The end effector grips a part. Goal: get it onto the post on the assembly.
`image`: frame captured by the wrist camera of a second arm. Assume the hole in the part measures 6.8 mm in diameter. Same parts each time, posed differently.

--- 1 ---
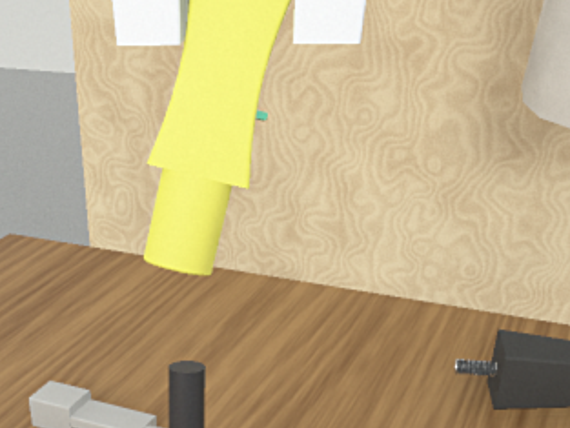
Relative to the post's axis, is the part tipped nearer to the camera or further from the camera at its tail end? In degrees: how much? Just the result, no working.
further, 7°
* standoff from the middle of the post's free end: 17.9 mm

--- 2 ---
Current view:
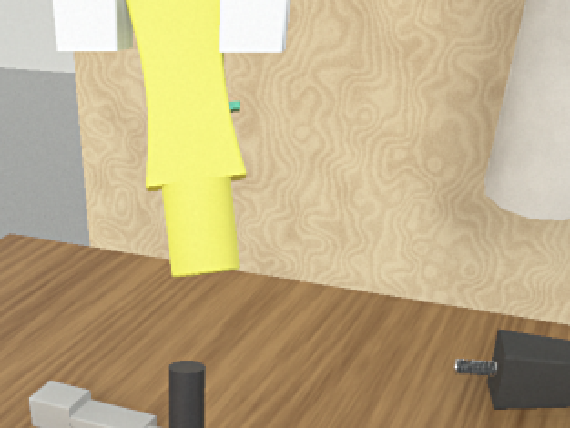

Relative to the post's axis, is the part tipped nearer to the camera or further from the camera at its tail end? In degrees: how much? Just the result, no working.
further, 15°
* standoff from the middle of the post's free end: 16.5 mm

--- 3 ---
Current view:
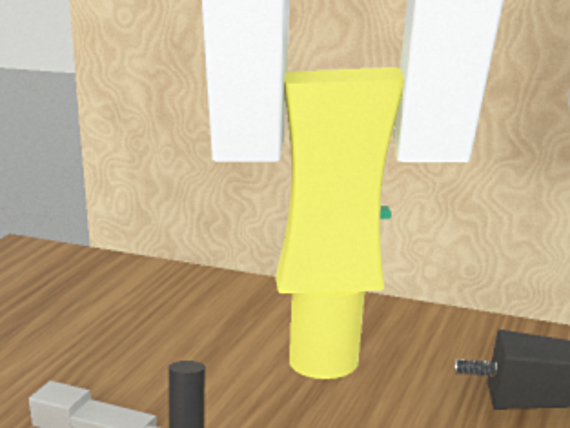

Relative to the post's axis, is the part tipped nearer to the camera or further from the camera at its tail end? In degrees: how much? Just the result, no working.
nearer, 10°
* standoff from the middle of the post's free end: 2.8 mm

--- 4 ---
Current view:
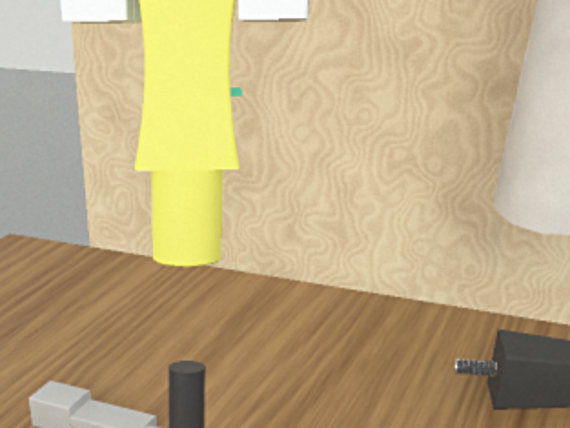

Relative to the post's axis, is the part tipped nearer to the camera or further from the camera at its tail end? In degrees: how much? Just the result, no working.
0°
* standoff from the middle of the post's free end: 18.8 mm

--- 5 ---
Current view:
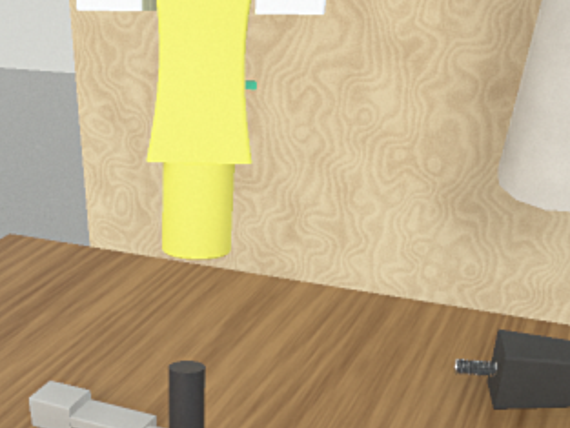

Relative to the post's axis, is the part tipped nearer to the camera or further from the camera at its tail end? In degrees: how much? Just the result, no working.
nearer, 3°
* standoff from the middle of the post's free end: 19.9 mm

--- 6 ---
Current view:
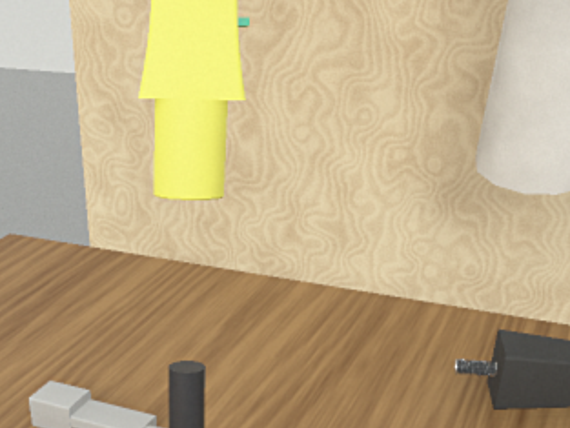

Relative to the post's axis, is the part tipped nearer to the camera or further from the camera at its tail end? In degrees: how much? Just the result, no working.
further, 3°
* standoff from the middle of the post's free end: 28.5 mm

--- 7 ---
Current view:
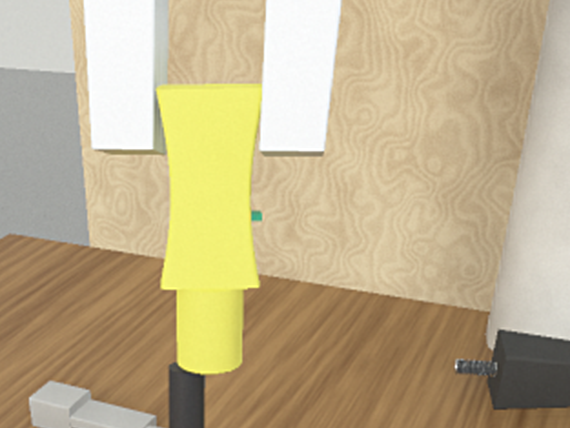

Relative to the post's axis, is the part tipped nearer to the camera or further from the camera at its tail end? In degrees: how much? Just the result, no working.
nearer, 3°
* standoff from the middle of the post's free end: 0.4 mm

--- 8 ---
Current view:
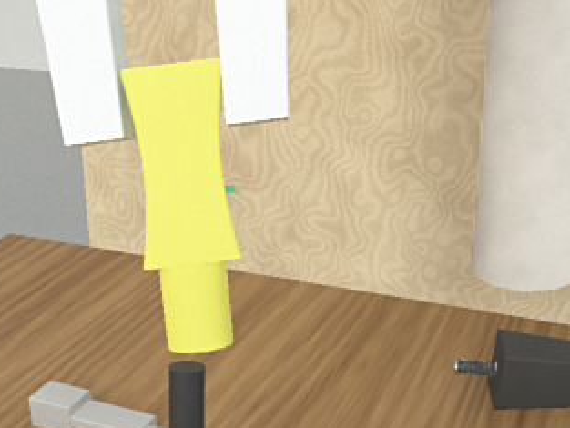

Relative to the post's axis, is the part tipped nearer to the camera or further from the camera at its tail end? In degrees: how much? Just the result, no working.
further, 6°
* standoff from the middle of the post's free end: 3.6 mm
